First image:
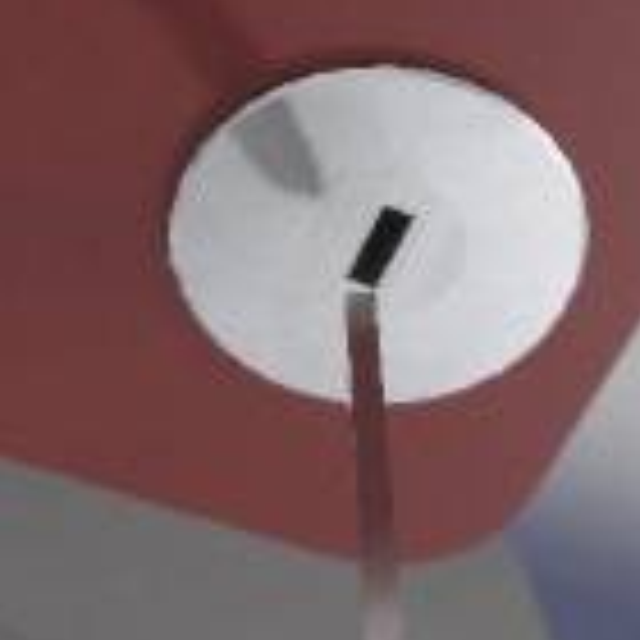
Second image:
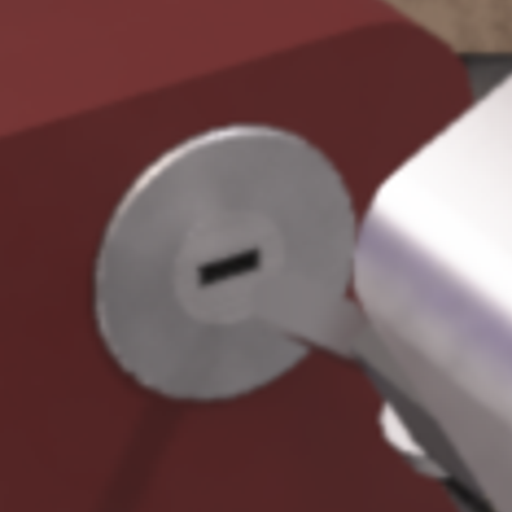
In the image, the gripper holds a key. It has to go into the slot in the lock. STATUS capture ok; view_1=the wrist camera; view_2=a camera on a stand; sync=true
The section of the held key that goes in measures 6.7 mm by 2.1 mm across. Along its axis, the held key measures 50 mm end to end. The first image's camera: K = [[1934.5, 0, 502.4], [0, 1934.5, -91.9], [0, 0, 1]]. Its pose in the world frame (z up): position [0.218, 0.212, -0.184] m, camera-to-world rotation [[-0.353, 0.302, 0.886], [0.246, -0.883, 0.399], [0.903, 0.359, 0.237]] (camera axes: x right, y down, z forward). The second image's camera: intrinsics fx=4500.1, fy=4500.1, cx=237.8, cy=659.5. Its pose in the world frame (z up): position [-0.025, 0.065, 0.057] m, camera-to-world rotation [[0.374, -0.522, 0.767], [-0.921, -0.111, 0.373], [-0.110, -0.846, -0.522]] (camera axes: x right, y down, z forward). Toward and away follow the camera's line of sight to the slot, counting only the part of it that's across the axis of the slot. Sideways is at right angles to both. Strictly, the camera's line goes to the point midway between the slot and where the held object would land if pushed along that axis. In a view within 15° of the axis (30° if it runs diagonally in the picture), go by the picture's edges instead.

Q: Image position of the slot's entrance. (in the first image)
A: (379, 247)

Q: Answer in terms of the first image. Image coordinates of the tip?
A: (359, 302)

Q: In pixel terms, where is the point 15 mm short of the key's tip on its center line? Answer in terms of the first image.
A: (372, 478)

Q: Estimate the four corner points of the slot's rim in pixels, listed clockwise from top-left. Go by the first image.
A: (384, 204), (416, 215), (375, 289), (344, 278)

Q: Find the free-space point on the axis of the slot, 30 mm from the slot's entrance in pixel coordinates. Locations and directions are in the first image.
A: (376, 566)

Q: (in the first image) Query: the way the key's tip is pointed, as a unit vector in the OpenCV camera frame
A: [-0.11, -0.58, 0.81]

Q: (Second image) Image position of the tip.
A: (263, 290)

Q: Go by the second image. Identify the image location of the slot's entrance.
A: (229, 267)

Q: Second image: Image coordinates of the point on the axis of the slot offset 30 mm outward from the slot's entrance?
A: (364, 377)

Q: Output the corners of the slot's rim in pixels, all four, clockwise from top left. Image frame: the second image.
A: (197, 266), (258, 246), (261, 267), (199, 287)

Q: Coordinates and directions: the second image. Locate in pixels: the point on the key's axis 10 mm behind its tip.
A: (314, 313)

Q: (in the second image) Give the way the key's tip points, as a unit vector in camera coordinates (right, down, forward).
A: [-0.51, -0.30, 0.81]

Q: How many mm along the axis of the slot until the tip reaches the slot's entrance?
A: 5.2 mm

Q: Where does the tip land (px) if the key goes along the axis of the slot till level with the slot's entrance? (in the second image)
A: (241, 272)

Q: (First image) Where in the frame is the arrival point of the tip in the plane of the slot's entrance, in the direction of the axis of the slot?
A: (360, 255)

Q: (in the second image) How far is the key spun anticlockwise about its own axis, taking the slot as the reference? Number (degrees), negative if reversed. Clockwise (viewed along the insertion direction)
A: 25

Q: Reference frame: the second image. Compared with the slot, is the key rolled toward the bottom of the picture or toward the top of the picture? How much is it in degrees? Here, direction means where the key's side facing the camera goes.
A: down, 25°

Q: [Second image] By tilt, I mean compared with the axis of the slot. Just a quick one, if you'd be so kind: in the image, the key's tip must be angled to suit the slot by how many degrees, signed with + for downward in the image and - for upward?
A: -9°

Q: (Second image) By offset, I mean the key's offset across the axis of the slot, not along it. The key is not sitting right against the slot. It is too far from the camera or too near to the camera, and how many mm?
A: Too far from the camera, by 1.5 mm.

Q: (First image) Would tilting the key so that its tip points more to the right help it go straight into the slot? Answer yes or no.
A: yes
